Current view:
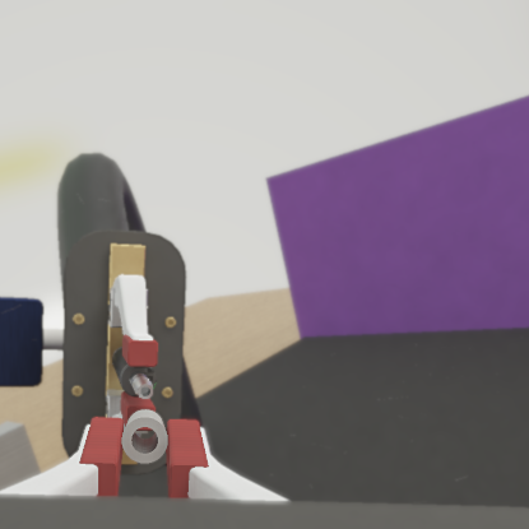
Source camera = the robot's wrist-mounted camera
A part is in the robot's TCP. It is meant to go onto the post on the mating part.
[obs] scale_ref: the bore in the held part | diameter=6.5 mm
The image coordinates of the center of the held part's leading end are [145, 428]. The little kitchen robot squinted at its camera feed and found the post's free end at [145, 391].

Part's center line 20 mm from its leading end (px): [145, 434]
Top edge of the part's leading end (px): [145, 409]
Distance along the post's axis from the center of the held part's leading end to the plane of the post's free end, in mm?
Unclear from nearly end-on: about 0 to 18 mm. A side view would help.
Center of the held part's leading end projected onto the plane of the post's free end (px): [143, 424]
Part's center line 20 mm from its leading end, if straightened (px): [152, 445]
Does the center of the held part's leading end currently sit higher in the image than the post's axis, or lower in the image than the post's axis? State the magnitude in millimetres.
10 mm lower
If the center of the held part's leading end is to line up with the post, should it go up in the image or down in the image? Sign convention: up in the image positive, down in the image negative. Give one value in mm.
+10
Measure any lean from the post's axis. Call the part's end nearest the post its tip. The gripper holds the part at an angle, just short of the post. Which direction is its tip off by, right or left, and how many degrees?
Right, 5.9 degrees
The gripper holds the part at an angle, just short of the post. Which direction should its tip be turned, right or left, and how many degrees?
Left, 5.9 degrees
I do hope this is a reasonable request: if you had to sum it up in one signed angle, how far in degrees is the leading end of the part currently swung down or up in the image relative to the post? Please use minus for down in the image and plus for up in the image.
-8.3°
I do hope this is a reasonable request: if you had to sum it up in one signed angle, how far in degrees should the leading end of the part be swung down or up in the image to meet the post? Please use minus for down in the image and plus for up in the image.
+8.3°
